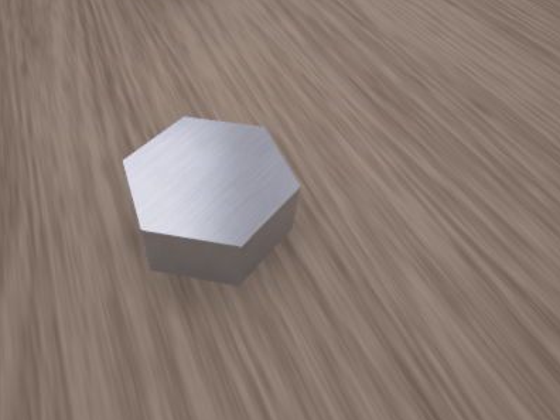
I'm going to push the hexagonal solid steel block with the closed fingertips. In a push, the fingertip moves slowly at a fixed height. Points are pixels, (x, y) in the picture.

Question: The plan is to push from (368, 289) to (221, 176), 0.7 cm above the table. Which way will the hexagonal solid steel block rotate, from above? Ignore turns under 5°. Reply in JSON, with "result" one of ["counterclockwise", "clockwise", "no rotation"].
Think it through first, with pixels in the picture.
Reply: In the picture, it goes mostly left.
The center of mass is at (209, 195). Projected to the push's height, it's at (209, 204).
The push's line passes above the center of mass.
Pushing left, above the center of mass, turns it counterclockwise.
Answer: {"result": "counterclockwise"}
